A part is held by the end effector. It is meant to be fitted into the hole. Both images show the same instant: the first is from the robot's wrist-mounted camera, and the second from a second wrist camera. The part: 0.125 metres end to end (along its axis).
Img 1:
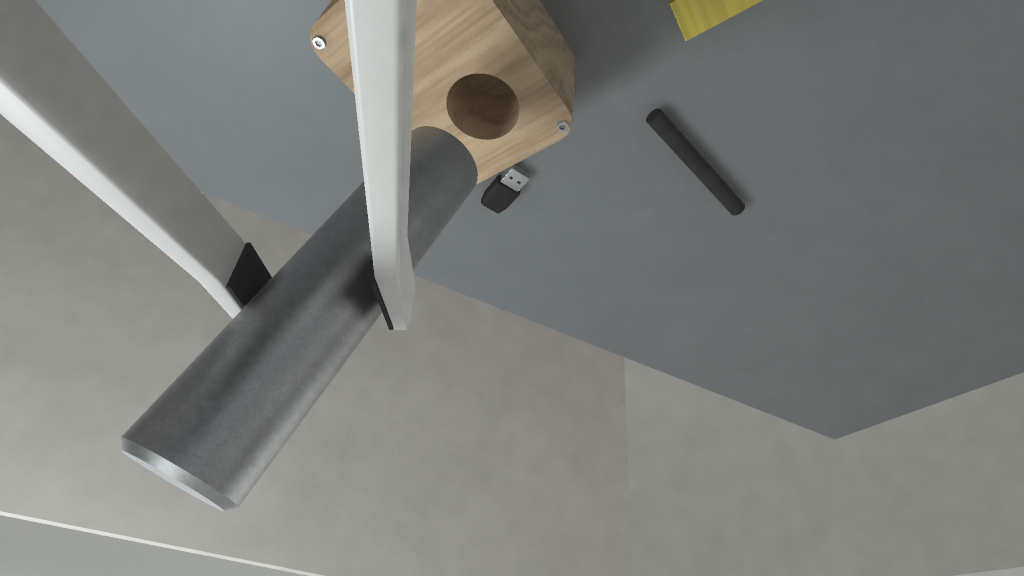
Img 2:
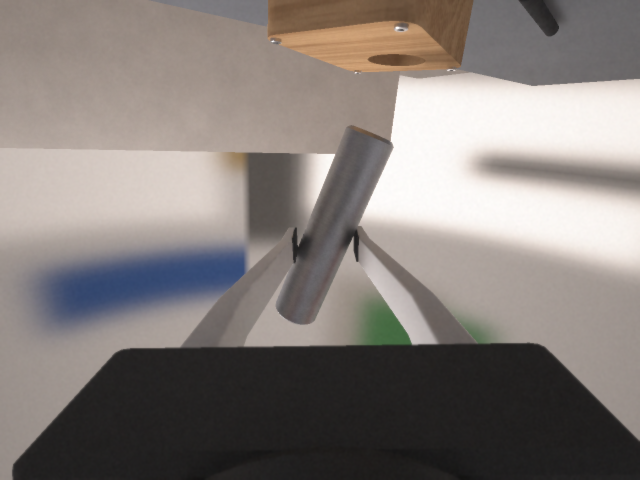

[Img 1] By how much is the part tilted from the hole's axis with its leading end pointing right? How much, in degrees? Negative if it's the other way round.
17
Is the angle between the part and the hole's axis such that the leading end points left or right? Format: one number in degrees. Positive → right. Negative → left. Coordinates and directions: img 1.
17
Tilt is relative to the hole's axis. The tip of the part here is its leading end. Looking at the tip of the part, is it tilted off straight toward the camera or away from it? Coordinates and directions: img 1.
Toward
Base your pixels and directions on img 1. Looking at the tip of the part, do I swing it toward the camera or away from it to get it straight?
Away
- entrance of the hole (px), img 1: (482, 108)
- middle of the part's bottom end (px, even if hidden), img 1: (443, 159)
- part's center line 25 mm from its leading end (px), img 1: (407, 203)
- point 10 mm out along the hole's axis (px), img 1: (479, 122)
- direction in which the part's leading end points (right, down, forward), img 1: [0.40, -0.71, 0.57]
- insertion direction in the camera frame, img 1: [0.10, -0.77, 0.63]
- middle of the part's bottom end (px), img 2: (371, 133)
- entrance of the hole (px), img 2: (396, 60)
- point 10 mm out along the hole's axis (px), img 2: (393, 81)
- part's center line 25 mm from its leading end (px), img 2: (353, 175)
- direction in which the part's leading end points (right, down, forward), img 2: [0.37, -0.88, -0.31]
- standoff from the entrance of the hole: 37.1 mm
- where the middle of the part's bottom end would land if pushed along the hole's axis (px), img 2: (380, 58)
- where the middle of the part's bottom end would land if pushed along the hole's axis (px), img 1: (460, 102)
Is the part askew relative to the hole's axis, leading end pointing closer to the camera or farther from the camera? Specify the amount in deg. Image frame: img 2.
4 deg farther
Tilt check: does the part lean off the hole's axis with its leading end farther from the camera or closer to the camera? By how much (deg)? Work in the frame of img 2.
4 deg farther
